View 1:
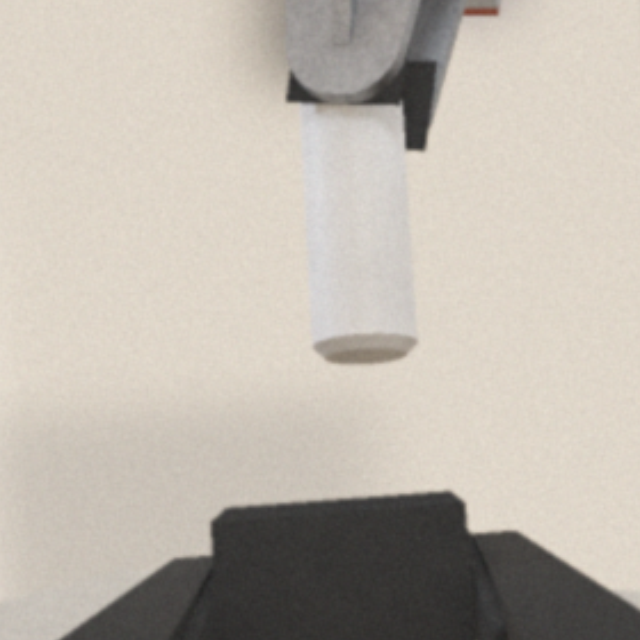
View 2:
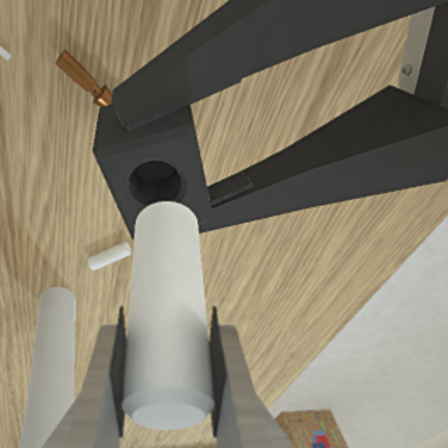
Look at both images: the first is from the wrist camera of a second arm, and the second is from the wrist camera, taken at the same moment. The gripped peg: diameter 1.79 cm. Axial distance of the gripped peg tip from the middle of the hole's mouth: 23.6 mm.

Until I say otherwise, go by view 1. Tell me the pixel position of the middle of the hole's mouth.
(357, 498)
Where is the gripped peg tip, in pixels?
(366, 356)
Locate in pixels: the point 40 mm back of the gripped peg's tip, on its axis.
(352, 132)
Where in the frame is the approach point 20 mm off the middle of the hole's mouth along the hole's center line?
(349, 382)
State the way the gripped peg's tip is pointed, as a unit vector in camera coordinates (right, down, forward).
[0.07, 0.99, -0.13]
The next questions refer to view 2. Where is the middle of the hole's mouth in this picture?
(155, 187)
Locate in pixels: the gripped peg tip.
(166, 222)
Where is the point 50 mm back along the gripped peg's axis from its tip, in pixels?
(168, 382)
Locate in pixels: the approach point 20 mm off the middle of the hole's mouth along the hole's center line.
(156, 226)
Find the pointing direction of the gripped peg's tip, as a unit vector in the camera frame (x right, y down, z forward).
[-0.01, -0.77, 0.63]
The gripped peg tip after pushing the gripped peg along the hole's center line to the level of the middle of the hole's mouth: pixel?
(163, 176)
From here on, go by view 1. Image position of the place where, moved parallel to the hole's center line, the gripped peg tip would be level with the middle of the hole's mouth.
(375, 496)
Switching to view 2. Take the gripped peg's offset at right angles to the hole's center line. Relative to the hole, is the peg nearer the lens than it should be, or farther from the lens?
Nearer
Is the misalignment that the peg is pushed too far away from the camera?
No
